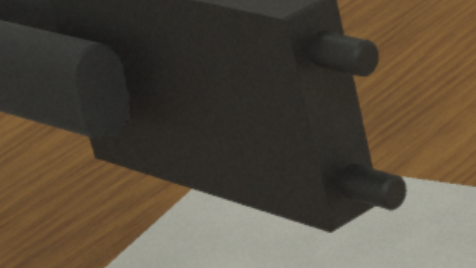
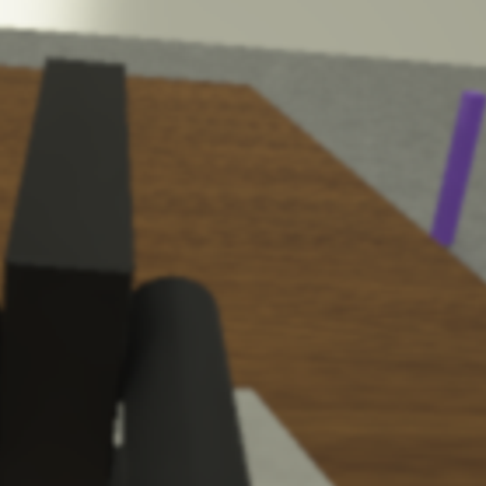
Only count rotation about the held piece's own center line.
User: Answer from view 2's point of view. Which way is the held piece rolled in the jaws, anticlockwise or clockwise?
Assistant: clockwise

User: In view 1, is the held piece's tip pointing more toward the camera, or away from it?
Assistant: toward
